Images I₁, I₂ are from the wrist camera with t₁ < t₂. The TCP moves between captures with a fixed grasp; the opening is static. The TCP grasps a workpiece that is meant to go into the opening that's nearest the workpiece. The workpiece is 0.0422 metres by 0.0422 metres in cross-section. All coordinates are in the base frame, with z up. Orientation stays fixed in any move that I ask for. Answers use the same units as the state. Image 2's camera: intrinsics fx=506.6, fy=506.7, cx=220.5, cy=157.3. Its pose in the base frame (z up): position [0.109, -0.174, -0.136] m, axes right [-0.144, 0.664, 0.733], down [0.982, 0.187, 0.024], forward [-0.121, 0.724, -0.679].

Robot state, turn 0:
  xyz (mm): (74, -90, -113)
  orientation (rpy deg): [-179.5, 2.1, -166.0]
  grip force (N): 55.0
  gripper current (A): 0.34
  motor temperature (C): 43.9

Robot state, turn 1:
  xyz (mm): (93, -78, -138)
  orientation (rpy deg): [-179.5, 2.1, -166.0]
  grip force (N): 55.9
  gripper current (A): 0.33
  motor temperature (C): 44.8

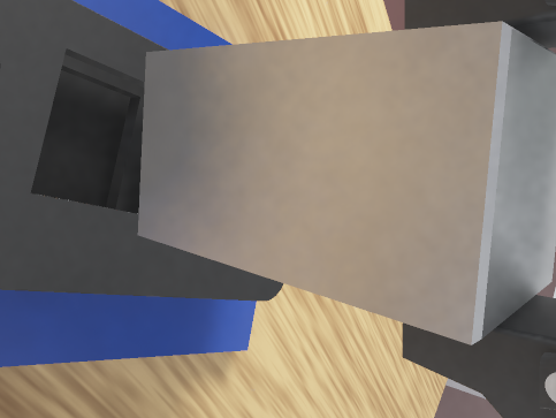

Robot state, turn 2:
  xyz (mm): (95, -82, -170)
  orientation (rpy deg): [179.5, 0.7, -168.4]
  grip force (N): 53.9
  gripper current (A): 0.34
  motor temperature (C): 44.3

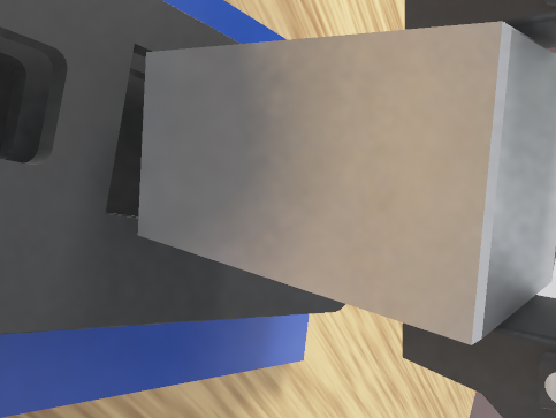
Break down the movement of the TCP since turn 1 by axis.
(2, -4, -32)
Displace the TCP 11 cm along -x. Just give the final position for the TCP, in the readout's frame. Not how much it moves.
(-15, -82, -170)
